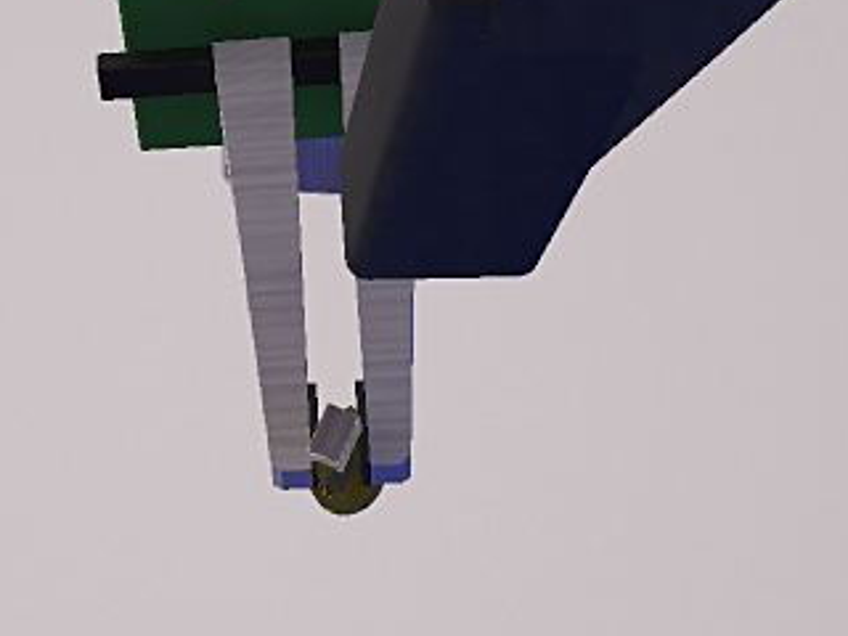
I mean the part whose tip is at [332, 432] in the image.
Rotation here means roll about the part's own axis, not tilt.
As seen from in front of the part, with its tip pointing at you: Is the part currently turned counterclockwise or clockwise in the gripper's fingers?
Clockwise
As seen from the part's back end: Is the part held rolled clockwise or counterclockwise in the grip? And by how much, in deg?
Counterclockwise, 27°
